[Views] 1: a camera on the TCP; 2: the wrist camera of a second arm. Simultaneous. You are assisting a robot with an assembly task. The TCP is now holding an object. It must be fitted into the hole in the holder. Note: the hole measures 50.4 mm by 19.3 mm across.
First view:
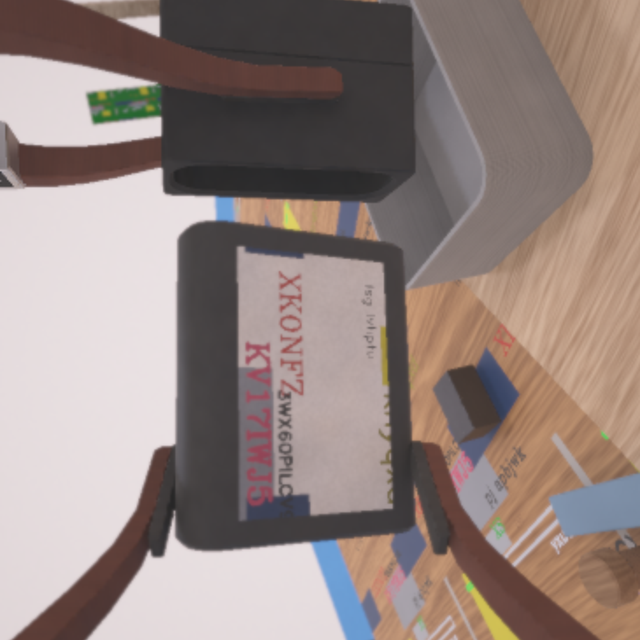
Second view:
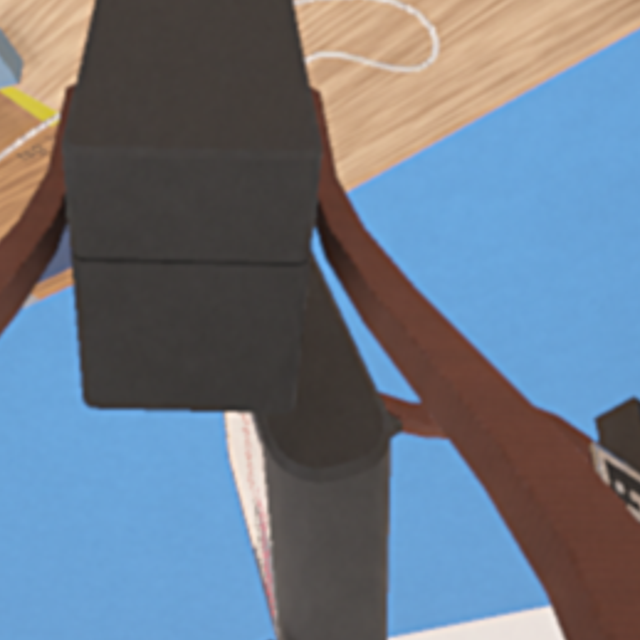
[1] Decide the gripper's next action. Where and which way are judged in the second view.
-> Tilt the object's back end 6° left, pivoting on its leading end. Roll it 13° counterclockwise, as seen from its back end. Move the object 14.3 mm left. Then push it straight in.
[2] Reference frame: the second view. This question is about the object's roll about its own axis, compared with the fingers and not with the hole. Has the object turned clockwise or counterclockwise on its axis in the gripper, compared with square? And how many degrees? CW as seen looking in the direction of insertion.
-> 25° clockwise
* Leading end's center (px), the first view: [295, 243]
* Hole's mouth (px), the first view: [284, 184]
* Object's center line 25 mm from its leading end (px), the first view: [297, 363]
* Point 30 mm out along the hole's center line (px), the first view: [286, 313]
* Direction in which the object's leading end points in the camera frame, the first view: [-0.02, -0.99, 0.13]
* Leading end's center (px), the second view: [285, 315]
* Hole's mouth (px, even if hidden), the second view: [191, 227]
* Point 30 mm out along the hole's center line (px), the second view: [189, 366]
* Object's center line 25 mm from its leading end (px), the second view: [291, 423]
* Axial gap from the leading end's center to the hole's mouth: 16.8 mm
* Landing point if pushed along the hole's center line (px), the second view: [292, 233]
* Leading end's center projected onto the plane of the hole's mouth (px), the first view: [293, 162]
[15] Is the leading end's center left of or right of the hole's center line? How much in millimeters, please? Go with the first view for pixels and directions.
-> 2.1 mm right
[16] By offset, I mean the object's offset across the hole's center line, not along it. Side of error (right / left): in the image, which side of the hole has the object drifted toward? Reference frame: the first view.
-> Right
